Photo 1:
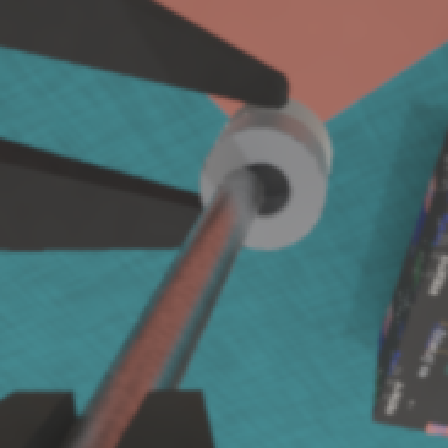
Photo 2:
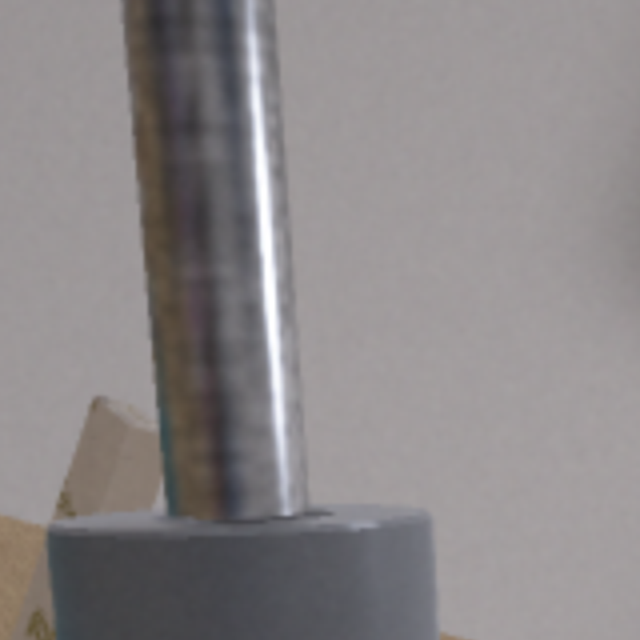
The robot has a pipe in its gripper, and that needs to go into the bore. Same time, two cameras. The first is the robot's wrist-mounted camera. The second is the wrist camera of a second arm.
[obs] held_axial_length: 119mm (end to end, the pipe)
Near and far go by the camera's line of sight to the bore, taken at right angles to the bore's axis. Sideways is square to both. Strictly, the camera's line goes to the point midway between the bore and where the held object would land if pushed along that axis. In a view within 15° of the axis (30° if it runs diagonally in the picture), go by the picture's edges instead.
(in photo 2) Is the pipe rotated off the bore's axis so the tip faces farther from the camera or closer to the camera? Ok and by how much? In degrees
2° farther
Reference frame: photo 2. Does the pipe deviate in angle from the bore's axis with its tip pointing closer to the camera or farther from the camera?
Farther
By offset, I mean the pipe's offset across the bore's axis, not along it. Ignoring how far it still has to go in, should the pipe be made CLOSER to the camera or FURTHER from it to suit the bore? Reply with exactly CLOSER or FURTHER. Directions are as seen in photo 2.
FURTHER
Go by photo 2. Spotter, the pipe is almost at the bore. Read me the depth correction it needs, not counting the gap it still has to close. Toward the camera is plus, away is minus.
-4.1 mm
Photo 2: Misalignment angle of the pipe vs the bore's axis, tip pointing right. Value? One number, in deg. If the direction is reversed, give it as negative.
0
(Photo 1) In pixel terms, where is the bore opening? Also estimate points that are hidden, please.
[262, 190]
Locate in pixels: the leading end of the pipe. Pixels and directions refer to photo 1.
[242, 191]
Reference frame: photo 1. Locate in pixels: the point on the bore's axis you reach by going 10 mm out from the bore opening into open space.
[257, 203]
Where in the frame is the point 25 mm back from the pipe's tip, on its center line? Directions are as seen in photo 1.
[222, 227]
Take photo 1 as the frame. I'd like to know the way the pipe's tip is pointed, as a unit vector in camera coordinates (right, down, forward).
[0.00, -0.45, 0.89]
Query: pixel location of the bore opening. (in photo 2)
[244, 515]
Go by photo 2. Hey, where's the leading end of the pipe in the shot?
[239, 512]
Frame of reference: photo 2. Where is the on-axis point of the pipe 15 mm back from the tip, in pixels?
[220, 276]
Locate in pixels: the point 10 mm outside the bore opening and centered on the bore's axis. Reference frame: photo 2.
[232, 365]
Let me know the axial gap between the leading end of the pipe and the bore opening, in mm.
0.5
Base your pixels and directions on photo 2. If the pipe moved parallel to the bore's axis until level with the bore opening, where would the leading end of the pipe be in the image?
[239, 520]
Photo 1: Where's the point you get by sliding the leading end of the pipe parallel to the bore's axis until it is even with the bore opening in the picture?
[242, 190]
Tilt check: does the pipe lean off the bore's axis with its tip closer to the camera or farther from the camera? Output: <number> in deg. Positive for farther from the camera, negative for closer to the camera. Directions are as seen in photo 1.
-1
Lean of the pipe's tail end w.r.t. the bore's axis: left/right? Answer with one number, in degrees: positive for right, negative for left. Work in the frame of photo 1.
-1
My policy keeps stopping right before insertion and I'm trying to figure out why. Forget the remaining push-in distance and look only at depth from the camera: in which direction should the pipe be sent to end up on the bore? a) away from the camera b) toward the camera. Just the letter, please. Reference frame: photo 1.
b
